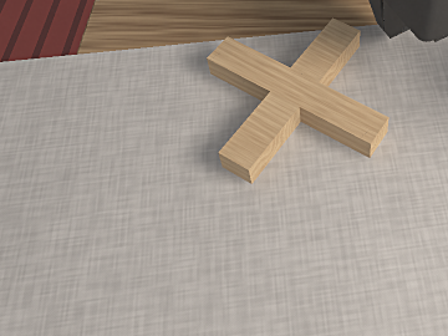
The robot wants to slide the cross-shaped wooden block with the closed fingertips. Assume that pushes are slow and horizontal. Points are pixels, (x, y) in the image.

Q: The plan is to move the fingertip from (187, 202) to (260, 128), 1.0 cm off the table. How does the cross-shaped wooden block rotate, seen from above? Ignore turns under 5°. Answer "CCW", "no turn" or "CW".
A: no turn
